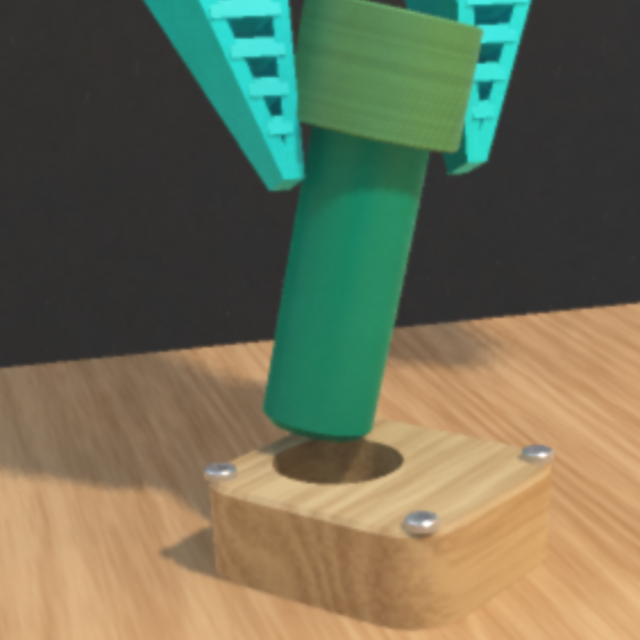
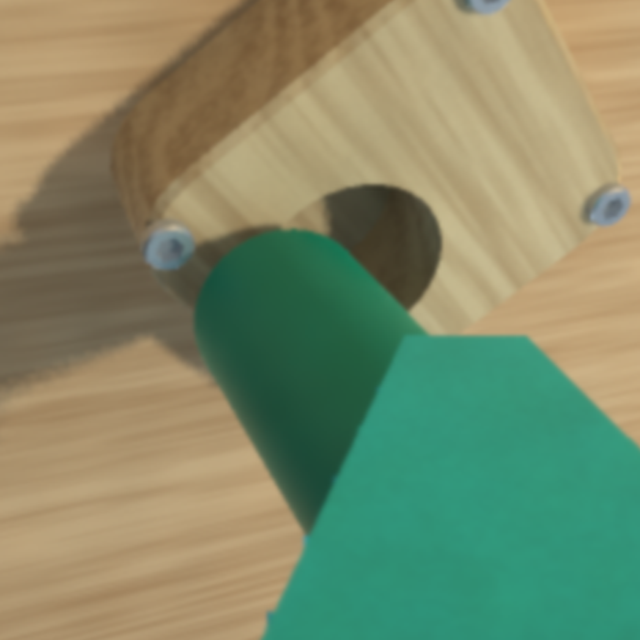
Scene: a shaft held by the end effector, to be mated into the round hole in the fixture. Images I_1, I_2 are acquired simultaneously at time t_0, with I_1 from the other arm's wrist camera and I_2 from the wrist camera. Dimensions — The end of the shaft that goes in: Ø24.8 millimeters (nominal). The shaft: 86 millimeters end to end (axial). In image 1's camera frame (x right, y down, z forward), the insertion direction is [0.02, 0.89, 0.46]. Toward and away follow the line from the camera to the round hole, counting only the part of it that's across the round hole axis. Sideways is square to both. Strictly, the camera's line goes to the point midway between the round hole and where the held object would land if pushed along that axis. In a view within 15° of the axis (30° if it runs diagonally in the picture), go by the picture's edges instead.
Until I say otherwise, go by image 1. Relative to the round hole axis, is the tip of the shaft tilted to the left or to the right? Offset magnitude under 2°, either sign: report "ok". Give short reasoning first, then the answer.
Tip at [316, 426]
50 mm back along its center line: [359, 196]
If it were straight, that would be at [305, 193]
The difference has a component of 54.2 px to the right
At about 4.84 px/mm, that's 54.2 / 4.84 = 11.2 mm
Its tail end leans asin(11.2 / 50) = 13° that way, so its tip points to the left
Answer: left

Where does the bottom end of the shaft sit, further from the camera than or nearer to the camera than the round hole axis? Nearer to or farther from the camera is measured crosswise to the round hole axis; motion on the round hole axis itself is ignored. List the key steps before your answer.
Image 1: tip at [316, 426], round hole at [337, 460]
Image 2: tip at [277, 308], round hole at [351, 270]
Let g be the gap along the axis, d the offset away from image 1's camera, and s the offset to the right in image 1
s ≈ -4.5 mm
In image 1 it looks 7.7 mm out along the axis: 0.94 g + 0.34 d = 7.7
In image 2 it looks -0.9 mm out along the axis: 0.68 g - 0.51 d - 0.52 s = -0.9
Solving: g = 4.0 mm, d = 11.7 mm
Answer: further

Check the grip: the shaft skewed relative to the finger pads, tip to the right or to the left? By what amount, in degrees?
left, 13°

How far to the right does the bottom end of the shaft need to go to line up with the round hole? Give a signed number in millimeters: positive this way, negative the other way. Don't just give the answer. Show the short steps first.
Tip at [316, 426], round hole at [337, 460]
Gap along the axis ≈ 3.9 mm
Pushed straight in, it lands at [316, 443]
Its miss has a component of 20.3 px to the left
Scale that way ≈ 4.57 px/mm
Offset = 20.3 / 4.57 = 4.4 mm
Answer: 4.4

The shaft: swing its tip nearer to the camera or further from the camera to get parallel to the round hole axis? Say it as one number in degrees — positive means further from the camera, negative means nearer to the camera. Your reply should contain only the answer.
4

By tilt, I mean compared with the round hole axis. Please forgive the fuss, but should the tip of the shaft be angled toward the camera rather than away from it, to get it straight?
No
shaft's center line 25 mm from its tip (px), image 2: [342, 394]
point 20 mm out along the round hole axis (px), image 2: [406, 359]
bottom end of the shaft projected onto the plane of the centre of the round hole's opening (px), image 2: [268, 291]

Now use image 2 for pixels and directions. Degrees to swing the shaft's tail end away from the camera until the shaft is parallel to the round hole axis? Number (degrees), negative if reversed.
12

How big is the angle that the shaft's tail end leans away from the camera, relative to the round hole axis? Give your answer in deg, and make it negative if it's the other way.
-12
